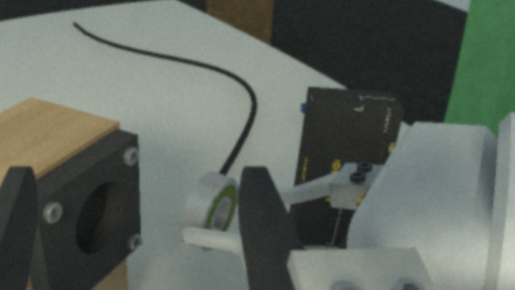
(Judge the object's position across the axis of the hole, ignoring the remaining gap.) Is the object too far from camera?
Yes
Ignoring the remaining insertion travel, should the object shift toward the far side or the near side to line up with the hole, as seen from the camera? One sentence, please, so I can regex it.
It should shift toward the near side.
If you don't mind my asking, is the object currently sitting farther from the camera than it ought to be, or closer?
farther
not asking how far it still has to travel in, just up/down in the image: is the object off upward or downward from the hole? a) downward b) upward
b
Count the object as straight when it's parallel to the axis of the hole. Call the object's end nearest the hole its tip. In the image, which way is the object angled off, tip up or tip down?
Tip up
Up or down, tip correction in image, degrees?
Down 1.9°
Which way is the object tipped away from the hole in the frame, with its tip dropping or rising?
rising
